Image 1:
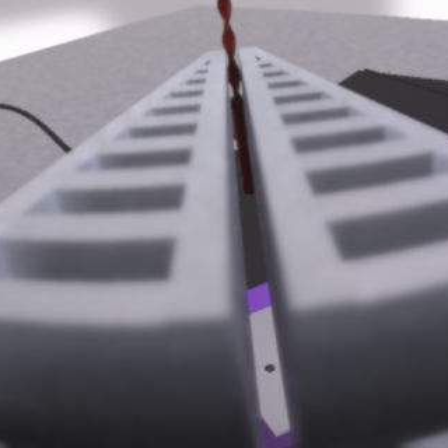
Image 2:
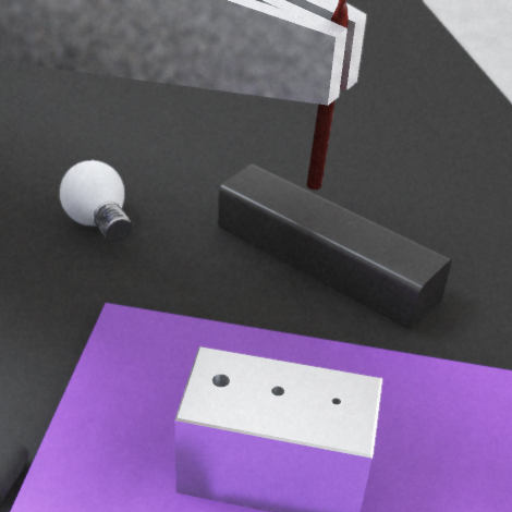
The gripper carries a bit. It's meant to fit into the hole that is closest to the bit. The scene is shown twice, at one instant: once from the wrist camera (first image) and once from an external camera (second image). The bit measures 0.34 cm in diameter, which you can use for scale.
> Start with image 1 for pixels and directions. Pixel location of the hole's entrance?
[269, 367]
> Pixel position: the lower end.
[250, 192]
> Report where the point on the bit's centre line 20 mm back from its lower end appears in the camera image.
[240, 124]
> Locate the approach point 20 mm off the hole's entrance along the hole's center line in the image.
[265, 332]
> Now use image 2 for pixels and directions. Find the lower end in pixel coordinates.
[313, 186]
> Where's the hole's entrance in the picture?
[277, 390]
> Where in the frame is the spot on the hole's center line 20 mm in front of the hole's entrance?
[282, 341]
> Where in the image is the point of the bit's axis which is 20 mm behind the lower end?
[326, 106]
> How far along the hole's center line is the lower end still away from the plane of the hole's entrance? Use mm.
72.2 mm
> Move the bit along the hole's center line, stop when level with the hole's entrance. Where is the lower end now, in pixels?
[289, 398]
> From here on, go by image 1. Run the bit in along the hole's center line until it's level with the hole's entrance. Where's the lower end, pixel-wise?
[269, 358]
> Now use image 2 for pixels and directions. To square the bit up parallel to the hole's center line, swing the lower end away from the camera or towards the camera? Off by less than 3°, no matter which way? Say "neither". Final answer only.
neither
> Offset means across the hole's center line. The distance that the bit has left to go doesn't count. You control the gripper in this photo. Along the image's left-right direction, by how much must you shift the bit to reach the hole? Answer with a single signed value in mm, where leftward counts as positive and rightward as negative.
+3.5 mm
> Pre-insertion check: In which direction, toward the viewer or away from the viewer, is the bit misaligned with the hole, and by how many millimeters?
Toward the viewer, 2.3 mm
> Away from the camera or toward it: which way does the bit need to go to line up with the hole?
away
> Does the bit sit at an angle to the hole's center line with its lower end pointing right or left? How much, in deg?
2° left
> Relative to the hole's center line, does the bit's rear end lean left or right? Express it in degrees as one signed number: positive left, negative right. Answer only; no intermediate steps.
-2
